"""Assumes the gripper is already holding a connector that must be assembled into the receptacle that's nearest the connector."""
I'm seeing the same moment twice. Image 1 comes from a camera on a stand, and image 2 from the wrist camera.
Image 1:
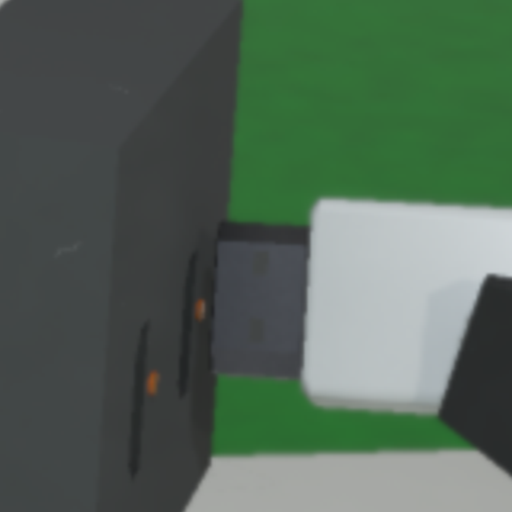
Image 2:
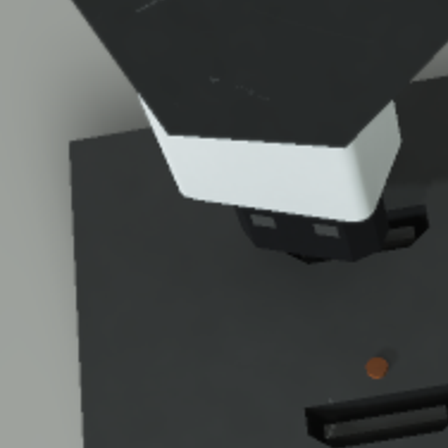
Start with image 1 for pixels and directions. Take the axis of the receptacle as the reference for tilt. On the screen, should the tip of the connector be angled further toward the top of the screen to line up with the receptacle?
Yes
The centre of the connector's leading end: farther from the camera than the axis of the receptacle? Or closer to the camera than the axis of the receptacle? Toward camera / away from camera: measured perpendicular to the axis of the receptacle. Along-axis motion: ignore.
closer
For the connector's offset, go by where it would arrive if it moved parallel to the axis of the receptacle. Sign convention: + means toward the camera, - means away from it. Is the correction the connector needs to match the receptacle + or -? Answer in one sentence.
The correction is -.
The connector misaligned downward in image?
No
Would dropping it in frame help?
Yes
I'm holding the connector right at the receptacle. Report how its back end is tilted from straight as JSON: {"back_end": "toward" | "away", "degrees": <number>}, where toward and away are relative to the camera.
{"back_end": "away", "degrees": 2}
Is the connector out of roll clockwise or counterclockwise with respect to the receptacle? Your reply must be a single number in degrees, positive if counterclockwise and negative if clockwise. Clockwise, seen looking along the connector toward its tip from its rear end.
-25
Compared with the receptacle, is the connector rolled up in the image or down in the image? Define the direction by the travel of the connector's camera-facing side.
up
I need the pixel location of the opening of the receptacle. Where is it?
(186, 327)
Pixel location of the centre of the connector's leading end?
(215, 296)
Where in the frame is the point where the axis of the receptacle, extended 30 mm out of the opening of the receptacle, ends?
(508, 375)
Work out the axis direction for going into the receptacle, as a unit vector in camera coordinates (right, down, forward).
[-0.95, -0.11, 0.28]
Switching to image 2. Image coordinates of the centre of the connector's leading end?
(312, 237)
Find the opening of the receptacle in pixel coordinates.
(356, 235)
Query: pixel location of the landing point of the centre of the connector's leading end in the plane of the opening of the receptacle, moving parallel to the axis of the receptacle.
(316, 256)
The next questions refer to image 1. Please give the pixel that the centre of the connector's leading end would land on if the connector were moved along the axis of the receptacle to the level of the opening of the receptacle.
(185, 292)
